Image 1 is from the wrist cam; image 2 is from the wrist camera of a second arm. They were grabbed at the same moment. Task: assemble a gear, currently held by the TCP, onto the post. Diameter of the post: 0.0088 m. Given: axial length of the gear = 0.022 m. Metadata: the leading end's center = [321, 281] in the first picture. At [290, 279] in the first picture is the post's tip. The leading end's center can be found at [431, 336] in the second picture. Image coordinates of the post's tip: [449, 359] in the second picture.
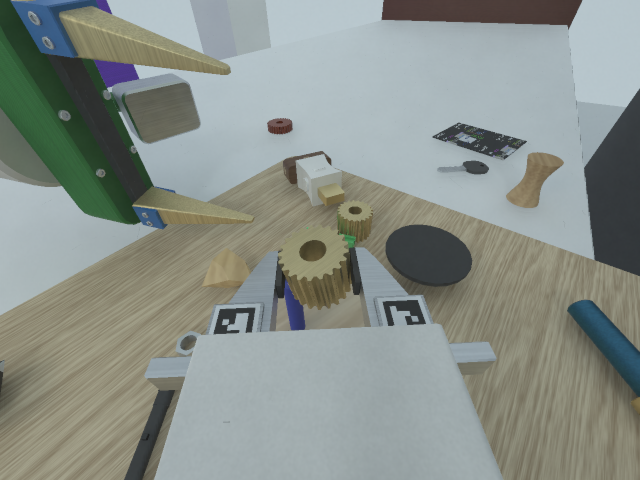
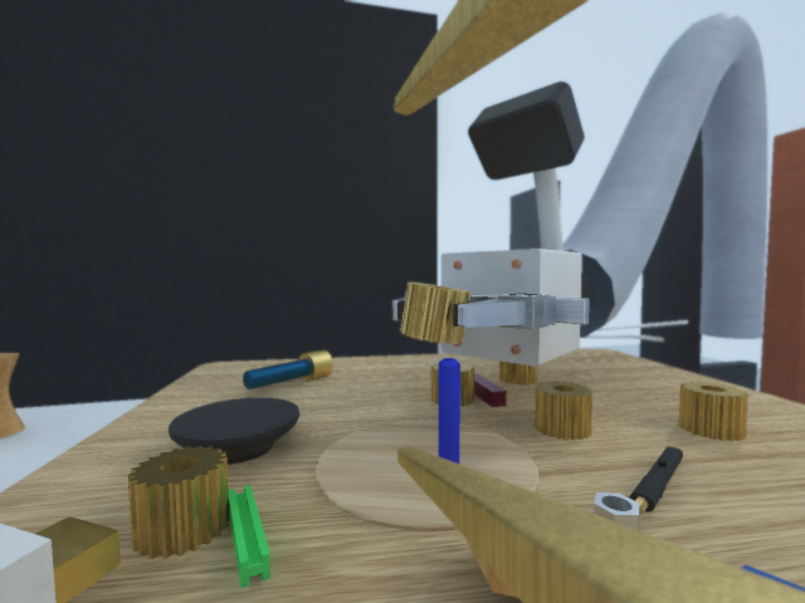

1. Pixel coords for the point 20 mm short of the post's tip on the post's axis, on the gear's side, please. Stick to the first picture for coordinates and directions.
[286, 250]
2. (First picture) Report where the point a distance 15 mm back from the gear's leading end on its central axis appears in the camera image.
[315, 261]
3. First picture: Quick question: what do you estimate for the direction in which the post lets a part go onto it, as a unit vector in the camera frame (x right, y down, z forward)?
[0.02, 0.73, 0.68]
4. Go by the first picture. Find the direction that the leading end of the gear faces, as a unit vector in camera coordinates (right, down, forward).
[0.16, 0.66, 0.74]
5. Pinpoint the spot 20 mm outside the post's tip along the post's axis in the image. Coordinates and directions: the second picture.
[449, 310]
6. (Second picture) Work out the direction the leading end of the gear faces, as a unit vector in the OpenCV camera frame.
[-0.15, 0.98, 0.10]
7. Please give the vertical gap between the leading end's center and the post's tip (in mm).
7.1
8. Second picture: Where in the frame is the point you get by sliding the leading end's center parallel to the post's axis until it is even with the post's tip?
[431, 352]
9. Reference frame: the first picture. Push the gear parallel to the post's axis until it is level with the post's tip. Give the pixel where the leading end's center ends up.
[321, 291]
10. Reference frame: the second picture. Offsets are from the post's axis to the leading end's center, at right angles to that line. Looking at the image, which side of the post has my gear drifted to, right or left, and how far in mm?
Left, 7.4 mm
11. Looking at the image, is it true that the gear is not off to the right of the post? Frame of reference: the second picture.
Yes
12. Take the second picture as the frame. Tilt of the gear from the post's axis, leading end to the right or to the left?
left
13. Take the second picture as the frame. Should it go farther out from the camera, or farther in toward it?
Farther in toward the camera, 14.6 mm.
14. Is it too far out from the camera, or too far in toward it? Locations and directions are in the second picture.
Too far out from the camera, 14.6 mm.
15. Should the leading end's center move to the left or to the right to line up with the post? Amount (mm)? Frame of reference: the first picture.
14.0 mm left
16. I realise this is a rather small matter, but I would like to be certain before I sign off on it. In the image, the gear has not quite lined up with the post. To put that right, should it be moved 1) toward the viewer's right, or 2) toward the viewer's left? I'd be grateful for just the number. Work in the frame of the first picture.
2
